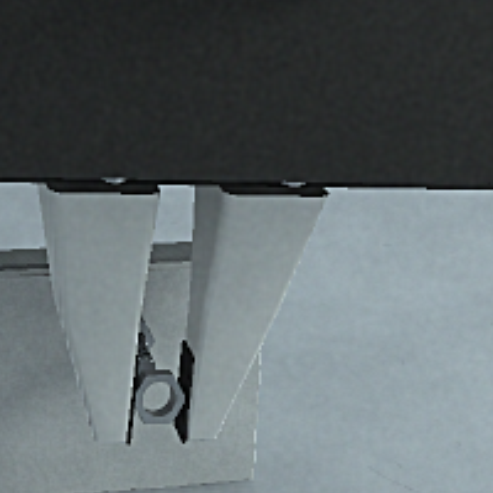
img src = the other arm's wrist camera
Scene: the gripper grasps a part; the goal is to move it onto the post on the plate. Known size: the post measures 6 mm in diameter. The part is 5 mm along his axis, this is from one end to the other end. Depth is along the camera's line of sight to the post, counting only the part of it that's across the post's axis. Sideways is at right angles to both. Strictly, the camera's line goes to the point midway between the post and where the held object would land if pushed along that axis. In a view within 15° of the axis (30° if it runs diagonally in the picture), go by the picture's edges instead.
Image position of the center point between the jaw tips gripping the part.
x=152, y=434
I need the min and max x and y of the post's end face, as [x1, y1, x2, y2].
[129, 357, 156, 383]
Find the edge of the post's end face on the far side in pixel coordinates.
x=147, y=381
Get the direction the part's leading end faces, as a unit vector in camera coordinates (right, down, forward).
[-0.25, 0.03, 0.97]
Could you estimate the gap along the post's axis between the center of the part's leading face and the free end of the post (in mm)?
10.6
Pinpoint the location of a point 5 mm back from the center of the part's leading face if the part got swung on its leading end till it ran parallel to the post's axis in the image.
x=159, y=404
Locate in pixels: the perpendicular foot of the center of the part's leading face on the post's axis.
x=153, y=394
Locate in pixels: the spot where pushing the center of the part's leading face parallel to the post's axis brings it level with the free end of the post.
x=143, y=369
